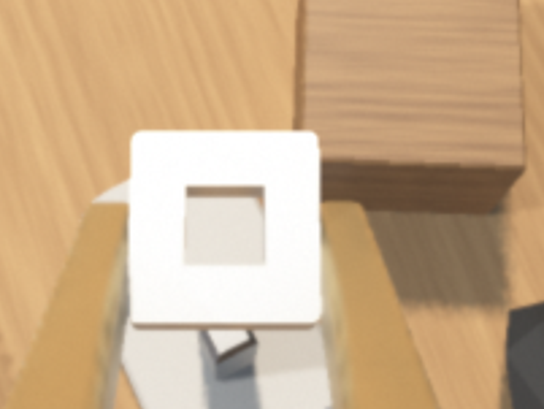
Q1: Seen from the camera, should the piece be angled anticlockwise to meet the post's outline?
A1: Yes
